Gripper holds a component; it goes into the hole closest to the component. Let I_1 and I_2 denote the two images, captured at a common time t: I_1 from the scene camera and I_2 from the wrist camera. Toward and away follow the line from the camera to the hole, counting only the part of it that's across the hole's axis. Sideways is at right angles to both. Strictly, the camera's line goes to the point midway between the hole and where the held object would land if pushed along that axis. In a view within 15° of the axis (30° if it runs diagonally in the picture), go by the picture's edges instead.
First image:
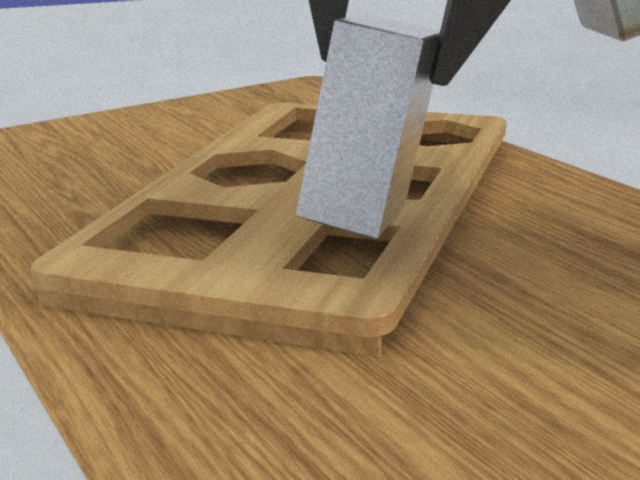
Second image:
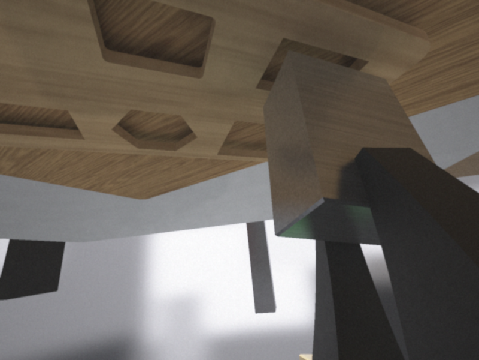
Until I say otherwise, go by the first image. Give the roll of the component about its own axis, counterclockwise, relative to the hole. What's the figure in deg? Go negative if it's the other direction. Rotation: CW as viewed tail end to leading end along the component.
+3
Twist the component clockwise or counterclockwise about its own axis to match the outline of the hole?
Clockwise
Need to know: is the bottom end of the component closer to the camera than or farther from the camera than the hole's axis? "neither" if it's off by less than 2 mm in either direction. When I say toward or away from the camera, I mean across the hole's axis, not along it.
neither
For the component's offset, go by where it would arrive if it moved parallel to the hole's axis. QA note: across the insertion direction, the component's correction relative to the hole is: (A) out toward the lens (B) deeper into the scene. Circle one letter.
B
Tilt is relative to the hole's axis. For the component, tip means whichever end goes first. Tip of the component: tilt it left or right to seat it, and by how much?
Right by 13°
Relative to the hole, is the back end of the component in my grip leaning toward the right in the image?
Yes
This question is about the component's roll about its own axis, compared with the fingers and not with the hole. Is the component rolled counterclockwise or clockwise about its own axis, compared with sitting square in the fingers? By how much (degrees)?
Clockwise, 14°
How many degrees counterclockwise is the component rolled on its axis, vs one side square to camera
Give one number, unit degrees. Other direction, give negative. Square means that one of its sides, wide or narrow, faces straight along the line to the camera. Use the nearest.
-11
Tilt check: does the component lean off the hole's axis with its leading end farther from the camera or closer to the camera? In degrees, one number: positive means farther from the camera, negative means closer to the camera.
-5
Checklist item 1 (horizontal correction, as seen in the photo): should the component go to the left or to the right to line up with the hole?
Left
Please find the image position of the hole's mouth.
(344, 246)
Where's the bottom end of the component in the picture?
(352, 212)
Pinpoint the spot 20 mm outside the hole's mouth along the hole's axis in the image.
(343, 192)
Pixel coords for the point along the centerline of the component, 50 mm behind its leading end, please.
(384, 67)
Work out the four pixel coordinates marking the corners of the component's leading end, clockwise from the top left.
(298, 217), (333, 189), (401, 208), (375, 239)
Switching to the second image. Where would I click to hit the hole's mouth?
(309, 75)
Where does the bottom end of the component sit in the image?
(320, 92)
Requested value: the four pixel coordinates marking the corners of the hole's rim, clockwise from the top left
(283, 37), (369, 61), (327, 101), (255, 88)
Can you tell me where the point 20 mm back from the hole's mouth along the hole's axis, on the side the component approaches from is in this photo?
(318, 110)
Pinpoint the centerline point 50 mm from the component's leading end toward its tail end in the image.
(350, 189)
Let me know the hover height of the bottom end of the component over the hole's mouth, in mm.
13.0 mm
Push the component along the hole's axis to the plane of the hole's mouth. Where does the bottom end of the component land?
(314, 70)
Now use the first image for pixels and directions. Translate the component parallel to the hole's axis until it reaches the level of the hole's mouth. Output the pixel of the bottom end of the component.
(353, 247)
